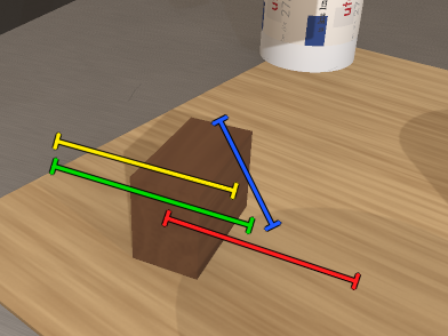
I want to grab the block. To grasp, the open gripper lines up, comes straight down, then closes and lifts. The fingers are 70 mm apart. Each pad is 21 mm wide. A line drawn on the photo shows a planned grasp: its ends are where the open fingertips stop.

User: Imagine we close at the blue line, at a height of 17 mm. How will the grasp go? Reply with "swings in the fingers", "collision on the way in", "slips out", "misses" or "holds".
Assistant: slips out
